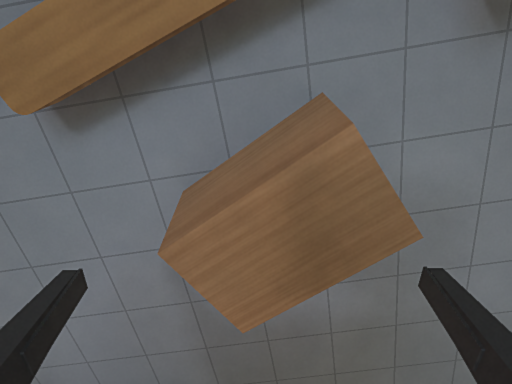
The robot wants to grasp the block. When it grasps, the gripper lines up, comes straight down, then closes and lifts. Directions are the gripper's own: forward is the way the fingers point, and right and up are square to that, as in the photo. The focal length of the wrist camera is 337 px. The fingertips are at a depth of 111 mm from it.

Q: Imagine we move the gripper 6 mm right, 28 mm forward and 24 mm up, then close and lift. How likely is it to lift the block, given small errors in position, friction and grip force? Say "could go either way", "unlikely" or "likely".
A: unlikely

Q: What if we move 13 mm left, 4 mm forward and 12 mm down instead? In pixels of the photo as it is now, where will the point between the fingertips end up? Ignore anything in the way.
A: (216, 296)
